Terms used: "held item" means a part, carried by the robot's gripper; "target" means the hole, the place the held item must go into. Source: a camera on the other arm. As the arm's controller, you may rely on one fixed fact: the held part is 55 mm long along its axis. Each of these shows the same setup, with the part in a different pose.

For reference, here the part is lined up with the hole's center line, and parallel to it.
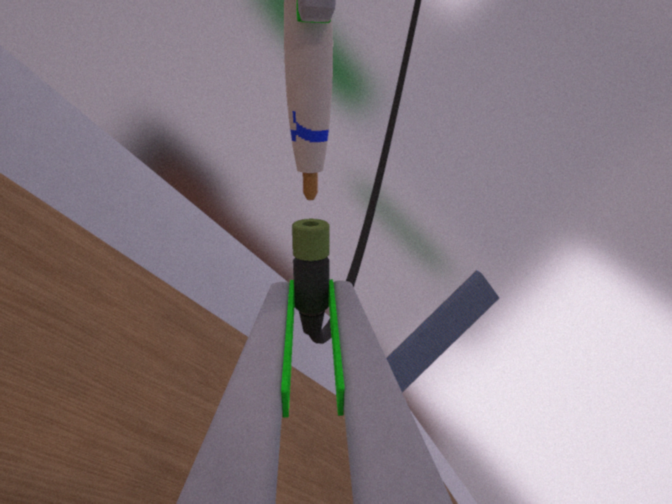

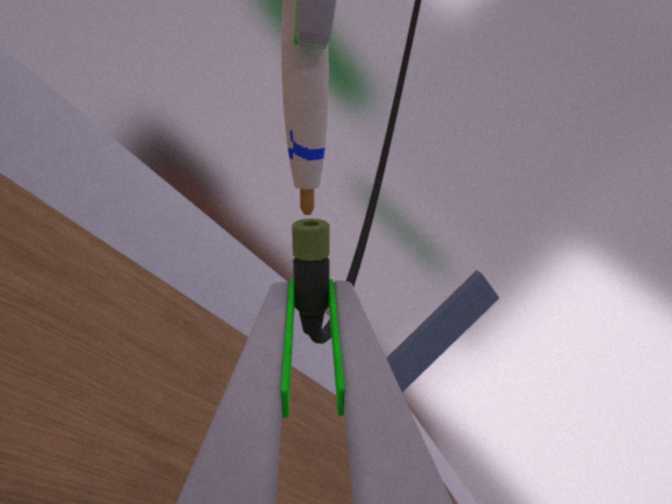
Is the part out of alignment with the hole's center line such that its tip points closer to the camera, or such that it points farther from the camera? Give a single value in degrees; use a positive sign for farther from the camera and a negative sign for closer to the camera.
0
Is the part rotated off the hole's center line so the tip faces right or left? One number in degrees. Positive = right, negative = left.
0
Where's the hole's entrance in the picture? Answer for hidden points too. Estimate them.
(310, 223)
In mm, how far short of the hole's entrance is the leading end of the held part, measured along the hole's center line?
1.9 mm

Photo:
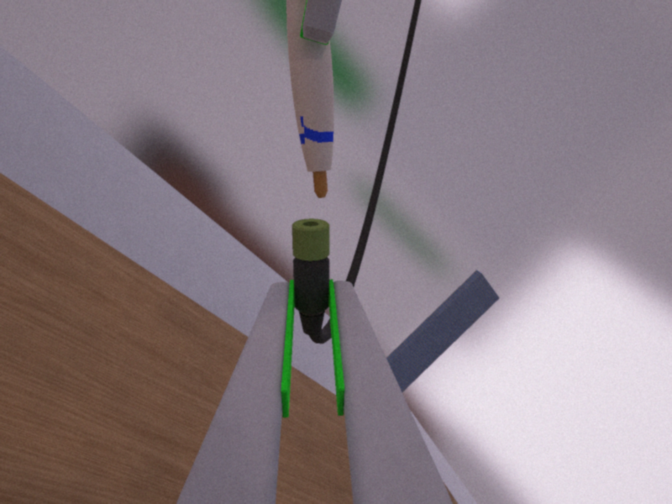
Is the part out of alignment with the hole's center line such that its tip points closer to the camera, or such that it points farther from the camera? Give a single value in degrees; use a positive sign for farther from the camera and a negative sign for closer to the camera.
-7
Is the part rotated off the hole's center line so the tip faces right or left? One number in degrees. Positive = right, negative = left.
4
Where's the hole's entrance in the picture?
(310, 223)
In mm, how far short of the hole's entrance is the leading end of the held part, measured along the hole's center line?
4.4 mm

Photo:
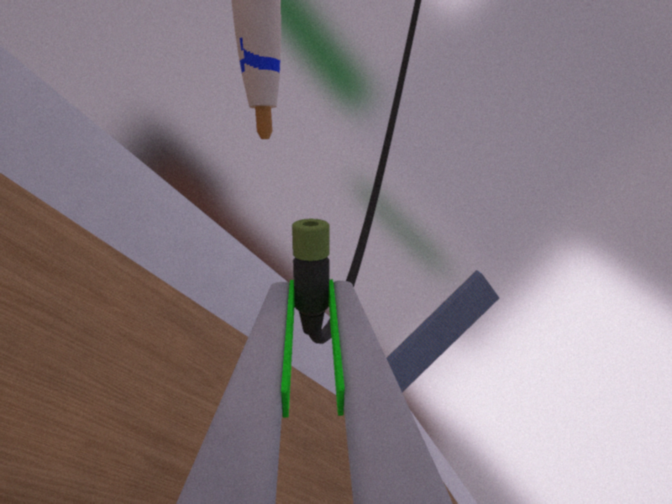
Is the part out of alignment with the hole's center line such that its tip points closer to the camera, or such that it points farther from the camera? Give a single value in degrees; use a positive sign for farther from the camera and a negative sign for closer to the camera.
-10
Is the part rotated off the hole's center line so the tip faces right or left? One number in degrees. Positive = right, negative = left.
1
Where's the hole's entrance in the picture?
(310, 223)
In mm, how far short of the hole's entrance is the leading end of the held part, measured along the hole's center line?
19.8 mm

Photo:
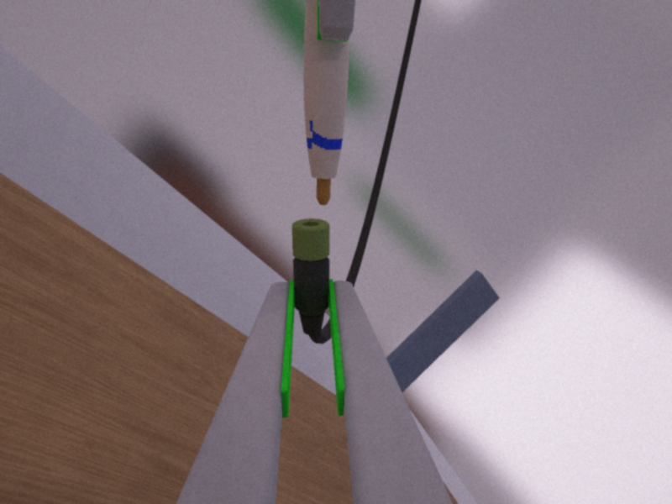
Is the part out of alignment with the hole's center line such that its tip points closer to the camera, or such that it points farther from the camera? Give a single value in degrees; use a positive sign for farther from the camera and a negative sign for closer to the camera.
-3
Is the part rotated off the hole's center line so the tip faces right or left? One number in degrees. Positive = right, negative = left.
-1
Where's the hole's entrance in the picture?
(310, 223)
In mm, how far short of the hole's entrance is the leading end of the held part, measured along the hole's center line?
3.6 mm

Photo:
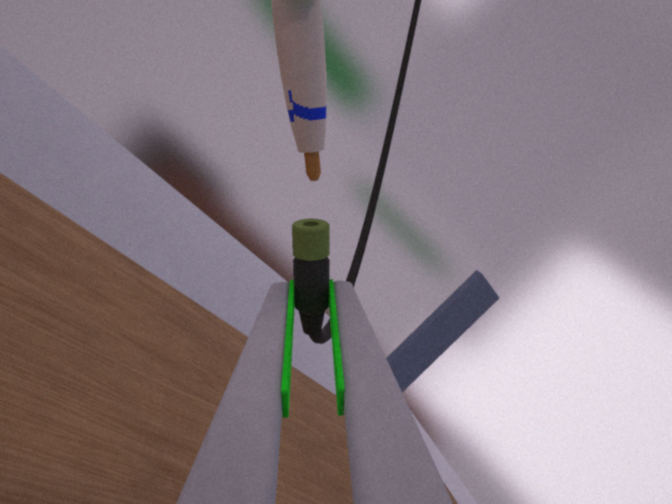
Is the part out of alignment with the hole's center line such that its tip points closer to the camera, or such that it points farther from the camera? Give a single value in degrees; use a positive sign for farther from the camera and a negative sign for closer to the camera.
-1
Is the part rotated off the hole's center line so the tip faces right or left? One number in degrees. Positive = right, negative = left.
5
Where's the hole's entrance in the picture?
(310, 223)
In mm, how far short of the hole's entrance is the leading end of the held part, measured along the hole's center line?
10.4 mm

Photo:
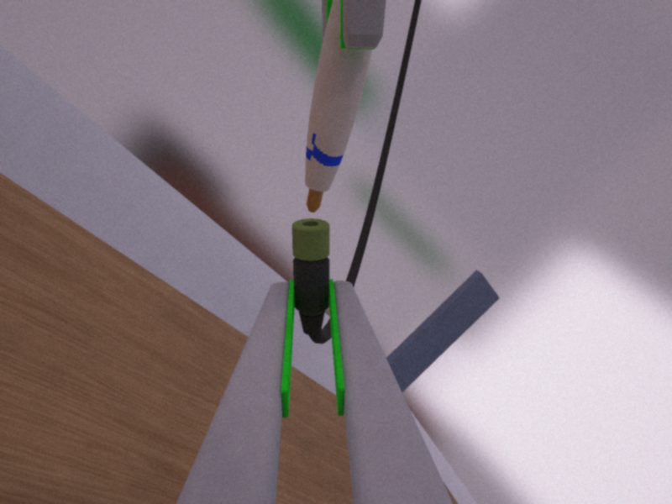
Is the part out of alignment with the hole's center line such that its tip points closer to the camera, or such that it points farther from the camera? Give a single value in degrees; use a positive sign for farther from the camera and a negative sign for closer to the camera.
12
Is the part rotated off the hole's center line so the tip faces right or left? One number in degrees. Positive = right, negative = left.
-11
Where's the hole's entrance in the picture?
(310, 223)
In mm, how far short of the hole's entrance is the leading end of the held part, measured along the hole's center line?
2.5 mm

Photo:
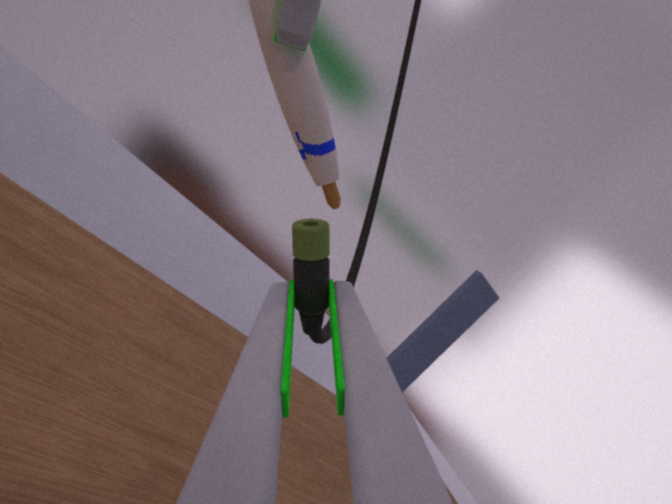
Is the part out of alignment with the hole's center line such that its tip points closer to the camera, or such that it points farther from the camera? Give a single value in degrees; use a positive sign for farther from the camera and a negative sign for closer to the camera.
1
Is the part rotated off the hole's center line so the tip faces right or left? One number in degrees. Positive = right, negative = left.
18
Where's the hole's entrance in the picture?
(310, 223)
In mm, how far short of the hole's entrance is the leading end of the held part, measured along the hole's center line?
3.6 mm
